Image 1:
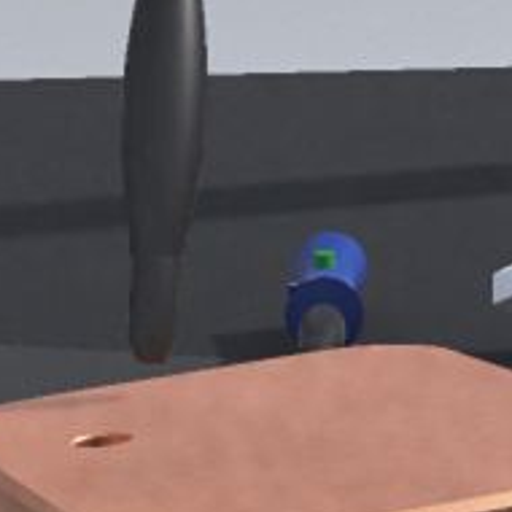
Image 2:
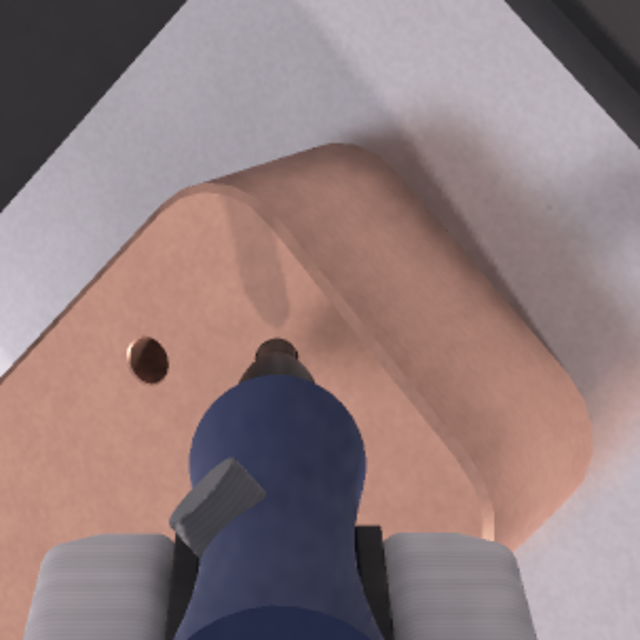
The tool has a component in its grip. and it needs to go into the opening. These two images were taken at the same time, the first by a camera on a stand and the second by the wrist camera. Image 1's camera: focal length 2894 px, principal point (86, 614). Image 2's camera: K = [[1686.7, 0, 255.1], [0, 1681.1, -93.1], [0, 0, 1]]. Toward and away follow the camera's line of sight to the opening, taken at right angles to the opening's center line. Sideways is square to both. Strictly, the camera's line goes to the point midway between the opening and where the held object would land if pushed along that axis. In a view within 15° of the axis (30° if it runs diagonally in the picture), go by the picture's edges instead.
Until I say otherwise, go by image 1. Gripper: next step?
Tilt the component's back end 9° left and 29° to the near side, pivoting on its tip. Move the component 4 mm left and 15 mm to the near side. Then guide it straight in.
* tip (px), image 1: (151, 359)
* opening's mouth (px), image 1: (101, 440)
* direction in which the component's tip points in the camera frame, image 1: [-0.05, 0.97, -0.22]
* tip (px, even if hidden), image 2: (276, 357)
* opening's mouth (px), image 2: (147, 361)
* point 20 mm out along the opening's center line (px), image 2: (10, 424)
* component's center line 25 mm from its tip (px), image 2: (277, 428)
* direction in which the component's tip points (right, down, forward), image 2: [0.01, 0.07, 1.00]
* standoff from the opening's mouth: 3 mm
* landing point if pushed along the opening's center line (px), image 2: (291, 349)
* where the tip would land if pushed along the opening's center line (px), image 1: (154, 393)

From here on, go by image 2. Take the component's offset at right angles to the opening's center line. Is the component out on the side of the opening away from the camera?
No
